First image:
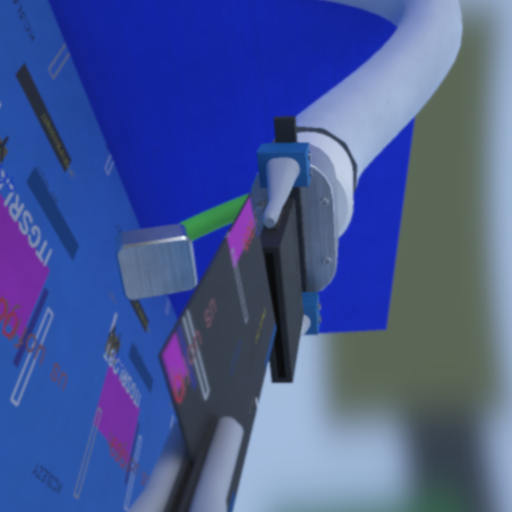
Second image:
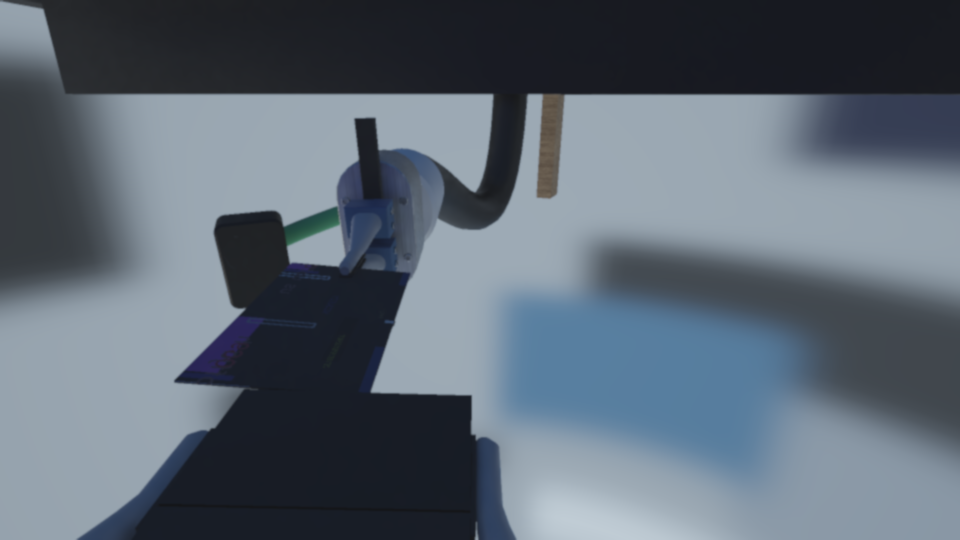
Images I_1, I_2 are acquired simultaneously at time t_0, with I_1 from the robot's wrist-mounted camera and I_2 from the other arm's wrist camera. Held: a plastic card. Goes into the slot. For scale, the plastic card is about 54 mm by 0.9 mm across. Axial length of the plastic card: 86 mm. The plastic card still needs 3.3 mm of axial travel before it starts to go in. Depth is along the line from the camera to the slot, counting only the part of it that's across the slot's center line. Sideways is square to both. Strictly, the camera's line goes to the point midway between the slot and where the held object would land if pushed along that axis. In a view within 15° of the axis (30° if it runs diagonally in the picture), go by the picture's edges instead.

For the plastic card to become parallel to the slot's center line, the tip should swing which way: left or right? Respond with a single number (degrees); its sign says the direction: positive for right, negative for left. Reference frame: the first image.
0

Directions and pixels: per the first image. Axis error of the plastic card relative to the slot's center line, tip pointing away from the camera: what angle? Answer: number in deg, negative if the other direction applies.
0

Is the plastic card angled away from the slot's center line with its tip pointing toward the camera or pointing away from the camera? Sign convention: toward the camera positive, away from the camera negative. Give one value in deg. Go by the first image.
0

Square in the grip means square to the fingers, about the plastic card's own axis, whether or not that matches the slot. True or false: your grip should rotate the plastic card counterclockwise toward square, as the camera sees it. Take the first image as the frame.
False

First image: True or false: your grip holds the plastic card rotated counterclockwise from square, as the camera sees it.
True

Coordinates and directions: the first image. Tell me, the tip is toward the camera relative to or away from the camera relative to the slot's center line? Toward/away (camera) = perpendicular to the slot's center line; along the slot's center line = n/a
toward

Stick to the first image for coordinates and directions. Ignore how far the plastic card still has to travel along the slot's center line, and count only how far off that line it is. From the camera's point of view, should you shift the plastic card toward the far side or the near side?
The far side

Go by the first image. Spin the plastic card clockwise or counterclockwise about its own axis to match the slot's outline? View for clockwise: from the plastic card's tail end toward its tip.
clockwise
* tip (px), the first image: [263, 264]
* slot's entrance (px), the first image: [275, 319]
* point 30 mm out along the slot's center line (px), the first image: [262, 371]
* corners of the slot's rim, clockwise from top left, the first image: [263, 253], [272, 253], [285, 378], [277, 378]
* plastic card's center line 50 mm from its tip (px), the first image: [233, 353]
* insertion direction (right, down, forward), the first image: [-0.01, -0.42, 0.91]
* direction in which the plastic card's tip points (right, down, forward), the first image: [-0.01, -0.42, 0.91]
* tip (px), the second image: [272, 389]
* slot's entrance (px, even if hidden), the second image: [360, 403]
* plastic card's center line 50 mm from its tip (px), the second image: [327, 305]
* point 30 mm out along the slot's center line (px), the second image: [381, 343]
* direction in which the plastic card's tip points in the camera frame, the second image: [0.01, 0.40, -0.92]
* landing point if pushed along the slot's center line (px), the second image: [267, 397]
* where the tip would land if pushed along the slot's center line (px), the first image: [265, 260]
